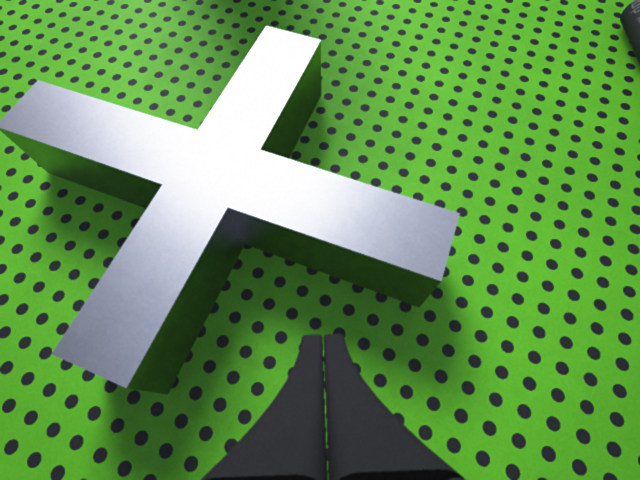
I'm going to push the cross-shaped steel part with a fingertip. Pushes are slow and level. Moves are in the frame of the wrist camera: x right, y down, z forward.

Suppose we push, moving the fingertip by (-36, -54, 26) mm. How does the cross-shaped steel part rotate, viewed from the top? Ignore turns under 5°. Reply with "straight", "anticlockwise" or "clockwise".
straight

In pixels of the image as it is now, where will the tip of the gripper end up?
(216, 172)

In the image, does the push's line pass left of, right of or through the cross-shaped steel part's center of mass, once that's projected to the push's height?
Through it

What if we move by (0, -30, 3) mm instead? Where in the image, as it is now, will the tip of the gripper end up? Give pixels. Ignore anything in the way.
(323, 246)

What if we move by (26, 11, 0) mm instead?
(421, 396)

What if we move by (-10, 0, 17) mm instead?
(292, 340)

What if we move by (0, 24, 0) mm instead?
(323, 444)
